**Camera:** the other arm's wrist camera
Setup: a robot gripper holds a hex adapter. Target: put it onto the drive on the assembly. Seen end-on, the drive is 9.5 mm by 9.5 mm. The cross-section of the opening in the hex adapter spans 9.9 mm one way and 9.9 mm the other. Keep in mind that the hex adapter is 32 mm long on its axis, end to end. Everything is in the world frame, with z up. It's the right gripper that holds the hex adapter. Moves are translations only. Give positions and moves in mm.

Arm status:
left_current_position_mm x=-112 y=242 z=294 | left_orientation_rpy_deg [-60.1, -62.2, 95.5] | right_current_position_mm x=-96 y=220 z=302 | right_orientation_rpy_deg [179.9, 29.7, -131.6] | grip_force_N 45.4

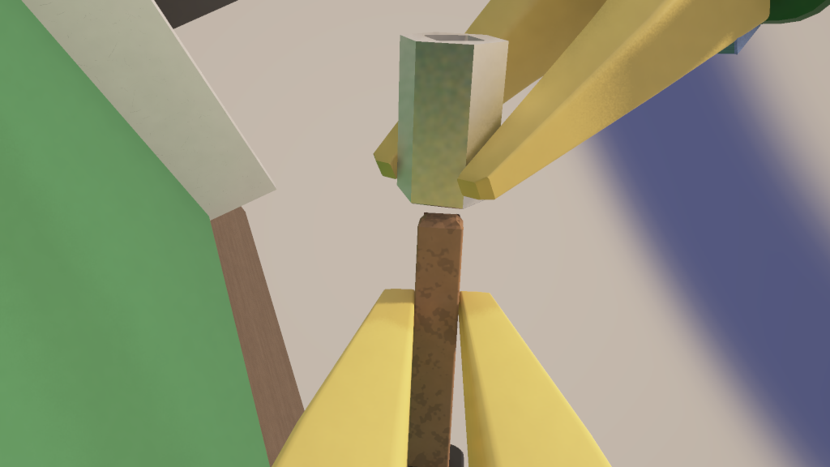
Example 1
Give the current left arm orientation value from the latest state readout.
[-60.1, -62.2, 95.5]
